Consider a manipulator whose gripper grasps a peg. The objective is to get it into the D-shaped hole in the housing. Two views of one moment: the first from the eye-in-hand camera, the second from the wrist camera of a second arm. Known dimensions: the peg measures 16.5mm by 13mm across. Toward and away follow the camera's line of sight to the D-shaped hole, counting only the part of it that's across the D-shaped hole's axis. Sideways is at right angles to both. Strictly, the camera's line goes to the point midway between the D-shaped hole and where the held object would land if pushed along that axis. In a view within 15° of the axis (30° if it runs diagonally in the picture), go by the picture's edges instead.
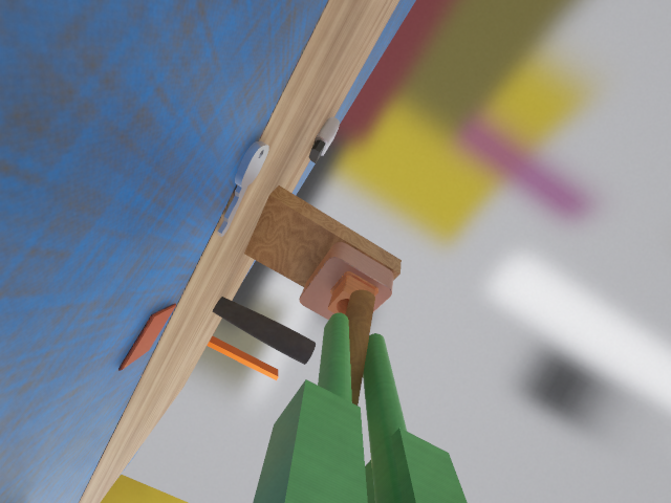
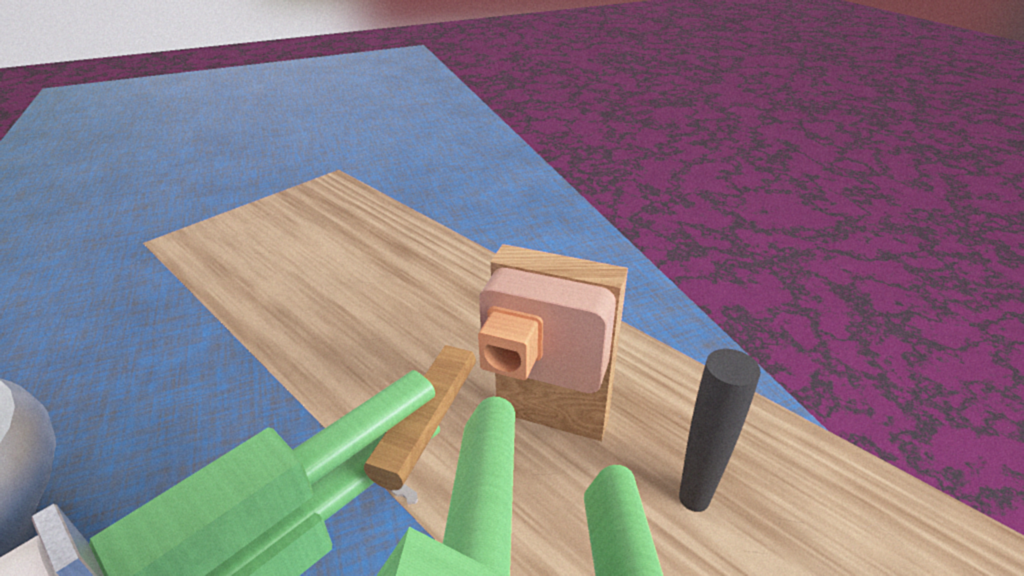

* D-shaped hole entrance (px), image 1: (349, 308)
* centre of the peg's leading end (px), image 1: (363, 299)
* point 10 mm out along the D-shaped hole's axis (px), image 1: (346, 320)
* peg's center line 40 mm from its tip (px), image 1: (351, 356)
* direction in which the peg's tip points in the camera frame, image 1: [0.23, -0.58, 0.78]
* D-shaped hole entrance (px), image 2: (502, 356)
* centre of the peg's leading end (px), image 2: (459, 355)
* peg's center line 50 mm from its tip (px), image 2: (407, 437)
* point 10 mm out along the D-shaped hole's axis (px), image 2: (494, 371)
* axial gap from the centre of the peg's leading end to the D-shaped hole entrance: 5.8 mm
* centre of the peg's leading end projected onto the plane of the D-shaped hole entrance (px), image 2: (464, 347)
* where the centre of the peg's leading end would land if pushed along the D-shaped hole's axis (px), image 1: (364, 293)

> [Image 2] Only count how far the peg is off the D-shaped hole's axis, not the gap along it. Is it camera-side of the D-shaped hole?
No.

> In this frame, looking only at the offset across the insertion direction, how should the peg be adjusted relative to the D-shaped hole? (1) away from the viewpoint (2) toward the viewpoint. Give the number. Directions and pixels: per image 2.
2

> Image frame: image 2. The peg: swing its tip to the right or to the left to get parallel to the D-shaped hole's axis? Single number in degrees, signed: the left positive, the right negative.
0

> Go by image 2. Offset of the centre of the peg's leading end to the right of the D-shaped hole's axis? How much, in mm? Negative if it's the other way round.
-17.4

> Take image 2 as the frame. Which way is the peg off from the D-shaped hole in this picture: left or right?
left

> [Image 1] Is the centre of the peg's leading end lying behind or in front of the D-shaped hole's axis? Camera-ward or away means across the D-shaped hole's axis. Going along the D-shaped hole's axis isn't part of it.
in front

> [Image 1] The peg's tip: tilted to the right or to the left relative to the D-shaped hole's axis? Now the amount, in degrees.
0°
